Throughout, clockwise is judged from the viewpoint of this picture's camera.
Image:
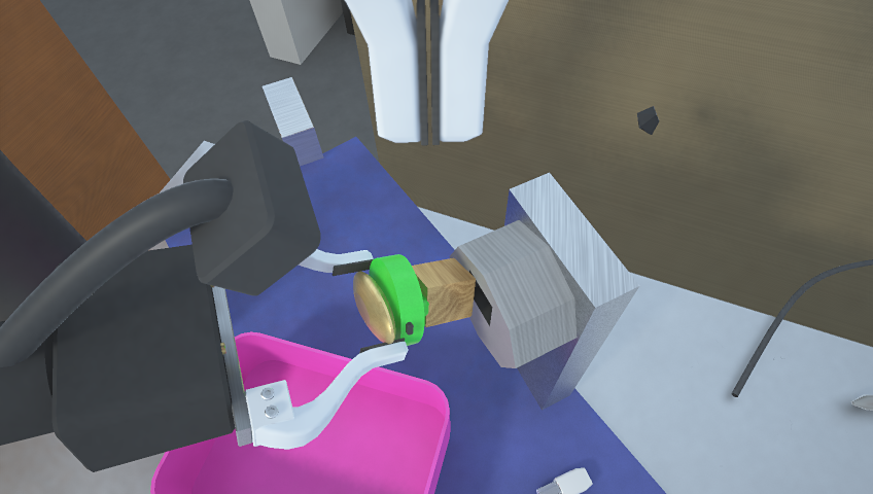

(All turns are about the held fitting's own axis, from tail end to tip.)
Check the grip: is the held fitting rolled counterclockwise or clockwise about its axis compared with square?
Counterclockwise
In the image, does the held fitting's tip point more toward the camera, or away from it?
Away
